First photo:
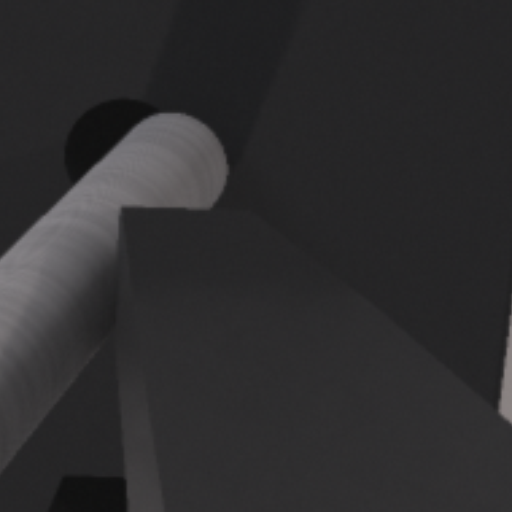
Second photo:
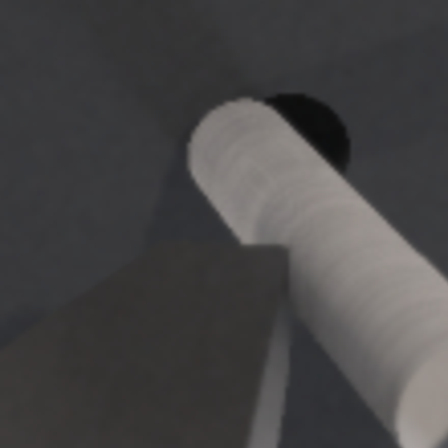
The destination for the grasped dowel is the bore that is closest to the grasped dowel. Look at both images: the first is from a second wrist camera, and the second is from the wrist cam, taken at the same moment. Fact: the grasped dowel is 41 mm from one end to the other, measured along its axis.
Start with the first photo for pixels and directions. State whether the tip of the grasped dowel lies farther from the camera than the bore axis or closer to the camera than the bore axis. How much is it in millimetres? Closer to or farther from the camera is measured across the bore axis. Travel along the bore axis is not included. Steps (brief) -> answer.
The first photo: leading end at (174, 165), bore at (123, 154)
The second photo: leading end at (240, 152), bore at (292, 149)
Let g be the gap along the axis, d the offset away from the first photo's camera, and s the offset to the right in the first photo
s ≈ 3.3 mm
In the first photo it looks 1.1 mm out along the axis: 0.34 g + 0.94 d - 0.04 s = 1.1
In the second photo it looks 1.0 mm out along the axis: 0.32 g - 0.87 d + 0.37 s = 1.0
Solving: g = 1.4 mm, d = 0.8 mm
Answer: 0.8 mm farther
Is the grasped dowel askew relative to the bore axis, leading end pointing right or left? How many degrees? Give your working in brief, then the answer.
Leading end at (174, 165)
30 mm back along its center line: (10, 346)
If it were straight, that would be at (215, 364)
The difference has a component of 199.4 px left
At about 19.37 px/mm, that's 199.4 / 19.37 = 10.3 mm
Its rear end leans asin(10.3 / 30) = 20° that way, so its leading end points right
Answer: 20° right
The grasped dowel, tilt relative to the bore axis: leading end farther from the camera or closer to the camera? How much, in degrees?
4° farther
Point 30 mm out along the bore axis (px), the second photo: (254, 324)
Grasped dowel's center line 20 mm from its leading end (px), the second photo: (331, 256)
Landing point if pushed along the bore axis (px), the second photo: (242, 145)
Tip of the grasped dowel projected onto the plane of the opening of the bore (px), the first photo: (173, 157)
